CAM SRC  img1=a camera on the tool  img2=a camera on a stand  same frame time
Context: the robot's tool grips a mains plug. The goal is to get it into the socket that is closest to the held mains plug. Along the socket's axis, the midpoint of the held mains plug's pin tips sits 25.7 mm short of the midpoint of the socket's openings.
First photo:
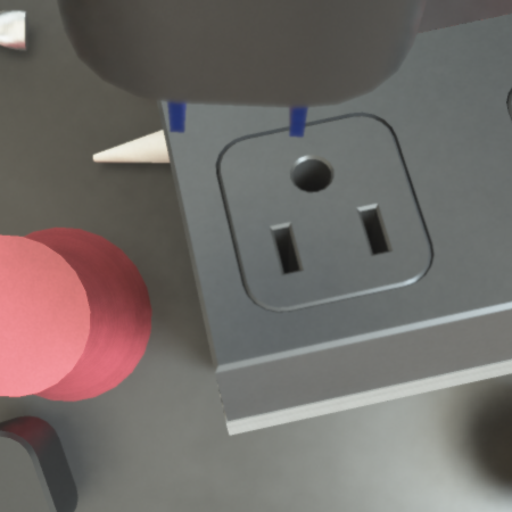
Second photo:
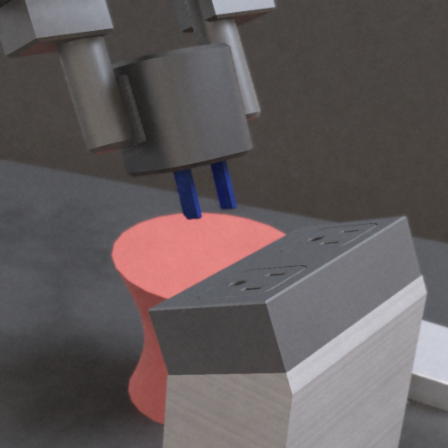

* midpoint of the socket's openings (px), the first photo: (321, 207)
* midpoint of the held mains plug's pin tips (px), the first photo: (238, 75)
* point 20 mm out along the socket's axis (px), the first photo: (328, 112)
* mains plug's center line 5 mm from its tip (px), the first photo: (239, 39)
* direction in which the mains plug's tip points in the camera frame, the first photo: [-0.04, 0.33, 0.94]
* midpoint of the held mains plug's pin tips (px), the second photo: (202, 214)
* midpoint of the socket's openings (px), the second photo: (252, 281)
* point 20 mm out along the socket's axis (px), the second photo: (234, 221)
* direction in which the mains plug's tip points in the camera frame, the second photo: [0.19, 0.97, 0.17]
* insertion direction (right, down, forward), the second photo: [0.23, 0.94, 0.24]
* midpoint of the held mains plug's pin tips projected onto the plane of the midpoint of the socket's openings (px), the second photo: (225, 293)
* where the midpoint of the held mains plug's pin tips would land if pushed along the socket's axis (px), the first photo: (249, 206)

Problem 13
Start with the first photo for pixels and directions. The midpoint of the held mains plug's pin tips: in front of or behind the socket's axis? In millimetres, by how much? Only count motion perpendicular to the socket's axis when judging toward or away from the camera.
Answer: 0.5 mm behind

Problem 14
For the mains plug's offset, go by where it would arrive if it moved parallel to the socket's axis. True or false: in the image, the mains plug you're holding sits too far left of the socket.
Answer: True

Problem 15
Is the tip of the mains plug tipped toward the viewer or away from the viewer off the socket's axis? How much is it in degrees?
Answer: 1.2 deg toward

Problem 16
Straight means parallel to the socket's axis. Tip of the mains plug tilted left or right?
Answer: Left

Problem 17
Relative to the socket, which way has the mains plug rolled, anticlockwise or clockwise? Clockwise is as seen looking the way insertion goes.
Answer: clockwise
